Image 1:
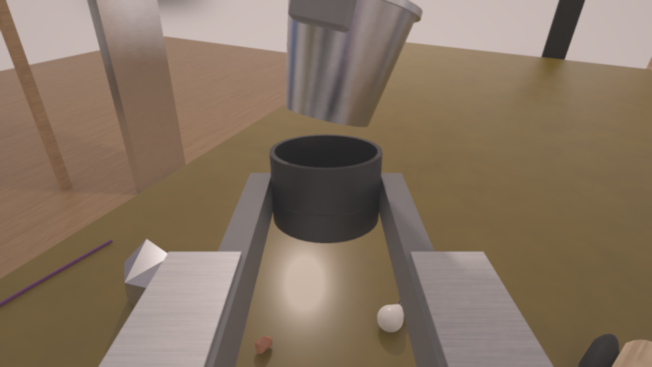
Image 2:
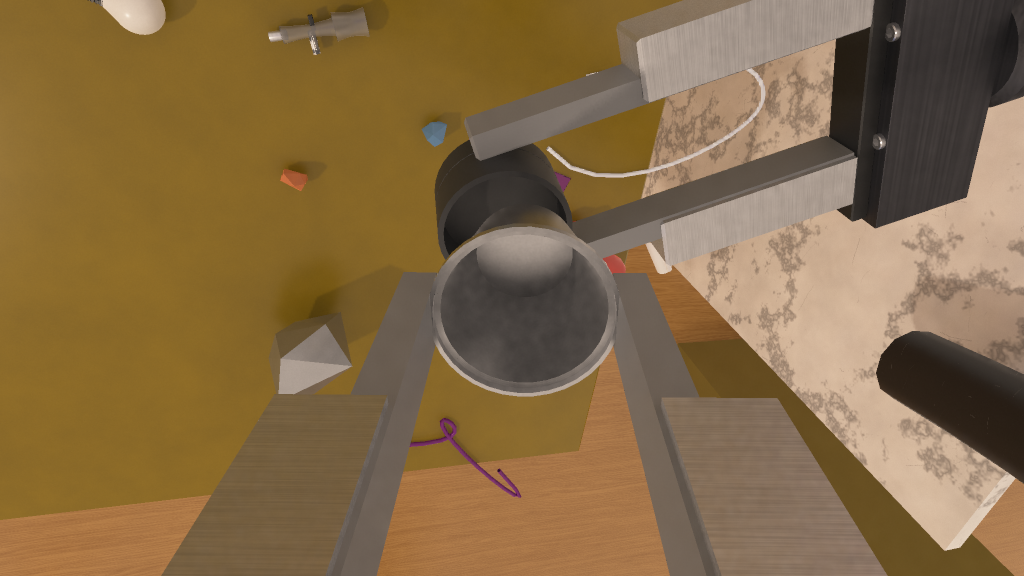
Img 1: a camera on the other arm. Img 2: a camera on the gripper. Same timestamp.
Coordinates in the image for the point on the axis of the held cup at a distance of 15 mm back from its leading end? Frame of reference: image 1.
(337, 68)

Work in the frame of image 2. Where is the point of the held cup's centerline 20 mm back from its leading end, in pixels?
(524, 285)

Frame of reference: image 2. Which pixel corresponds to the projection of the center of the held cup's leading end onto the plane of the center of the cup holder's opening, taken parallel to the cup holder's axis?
(517, 228)

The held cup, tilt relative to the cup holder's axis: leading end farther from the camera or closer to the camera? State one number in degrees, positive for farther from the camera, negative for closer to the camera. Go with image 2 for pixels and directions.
13

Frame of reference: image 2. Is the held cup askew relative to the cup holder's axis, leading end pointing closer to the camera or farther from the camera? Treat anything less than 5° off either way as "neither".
Farther

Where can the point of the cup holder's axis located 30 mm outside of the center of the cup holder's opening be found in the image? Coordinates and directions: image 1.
(326, 59)

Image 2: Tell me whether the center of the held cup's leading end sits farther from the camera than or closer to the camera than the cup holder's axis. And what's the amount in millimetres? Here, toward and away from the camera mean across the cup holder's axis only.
0.5 mm closer

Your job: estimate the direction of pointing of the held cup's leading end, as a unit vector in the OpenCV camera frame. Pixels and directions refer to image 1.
[-0.22, 0.93, 0.29]

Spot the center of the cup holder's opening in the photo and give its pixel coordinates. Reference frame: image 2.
(506, 233)

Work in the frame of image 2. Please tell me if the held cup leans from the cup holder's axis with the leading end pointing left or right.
Right

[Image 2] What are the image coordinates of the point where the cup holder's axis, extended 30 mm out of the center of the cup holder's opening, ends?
(521, 296)

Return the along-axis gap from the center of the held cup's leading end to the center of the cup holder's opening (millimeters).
12.8

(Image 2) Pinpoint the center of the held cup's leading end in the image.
(524, 253)

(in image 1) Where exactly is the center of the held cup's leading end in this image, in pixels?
(327, 115)

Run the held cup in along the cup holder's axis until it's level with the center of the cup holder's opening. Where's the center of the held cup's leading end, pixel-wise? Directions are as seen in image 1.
(326, 152)

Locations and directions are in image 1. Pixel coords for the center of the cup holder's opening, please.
(326, 149)

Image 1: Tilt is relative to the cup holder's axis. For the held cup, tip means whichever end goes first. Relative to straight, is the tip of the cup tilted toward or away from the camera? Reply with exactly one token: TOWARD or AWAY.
TOWARD
